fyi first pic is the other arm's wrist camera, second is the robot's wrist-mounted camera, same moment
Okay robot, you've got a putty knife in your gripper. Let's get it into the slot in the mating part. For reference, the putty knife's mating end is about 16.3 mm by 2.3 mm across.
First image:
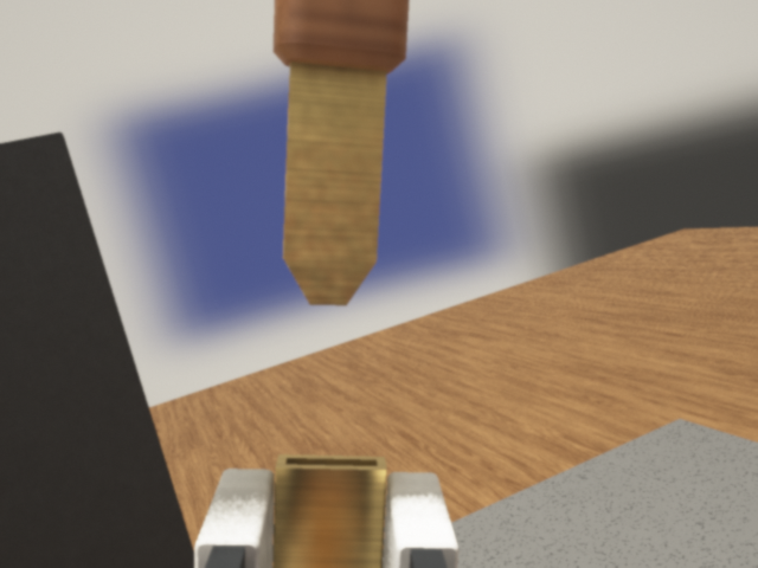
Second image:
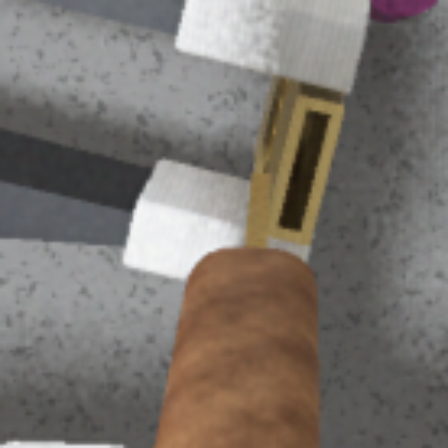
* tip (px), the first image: (328,304)
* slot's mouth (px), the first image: (331,462)
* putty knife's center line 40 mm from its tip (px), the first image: (338,71)
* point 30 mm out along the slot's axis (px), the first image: (337,307)
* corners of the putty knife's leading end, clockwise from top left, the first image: (309,304), (345,304), (346,305), (310,305)
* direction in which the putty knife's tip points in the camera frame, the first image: [-0.05, 0.99, 0.13]
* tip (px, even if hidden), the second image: (259,218)
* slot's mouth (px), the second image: (303,171)
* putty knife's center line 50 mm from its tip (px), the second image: (245,381)
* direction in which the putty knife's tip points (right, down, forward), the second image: [-0.05, -0.16, 0.99]
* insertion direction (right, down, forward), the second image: [-0.07, -0.16, 0.98]
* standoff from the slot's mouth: 31.3 mm
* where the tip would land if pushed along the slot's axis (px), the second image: (260,148)
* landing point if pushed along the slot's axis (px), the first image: (321,475)
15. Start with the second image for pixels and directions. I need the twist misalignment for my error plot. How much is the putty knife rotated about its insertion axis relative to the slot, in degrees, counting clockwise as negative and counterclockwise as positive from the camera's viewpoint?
11°
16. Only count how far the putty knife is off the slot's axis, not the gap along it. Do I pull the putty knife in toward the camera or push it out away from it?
Push it out away from the camera, 3.4 mm.
